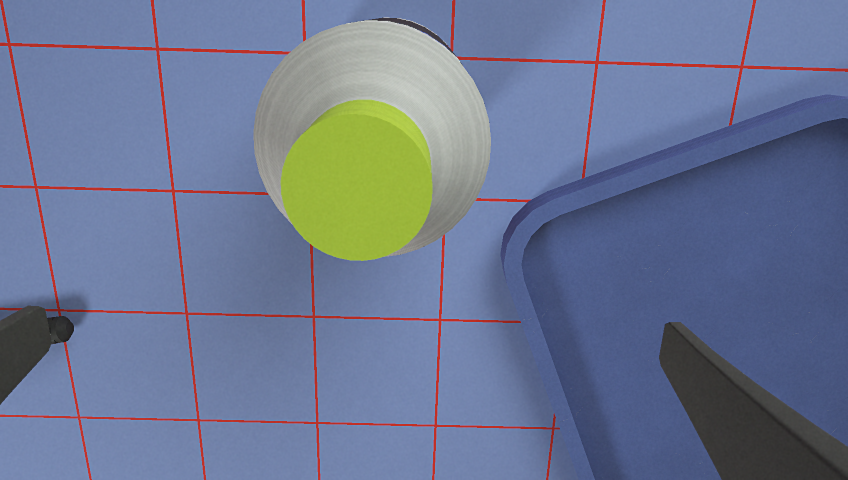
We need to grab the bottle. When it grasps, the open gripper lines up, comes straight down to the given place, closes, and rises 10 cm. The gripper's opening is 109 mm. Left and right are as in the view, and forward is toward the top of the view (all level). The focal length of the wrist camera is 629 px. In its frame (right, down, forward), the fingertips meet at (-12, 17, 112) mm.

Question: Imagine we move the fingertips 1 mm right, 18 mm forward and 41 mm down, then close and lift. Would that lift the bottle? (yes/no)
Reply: yes
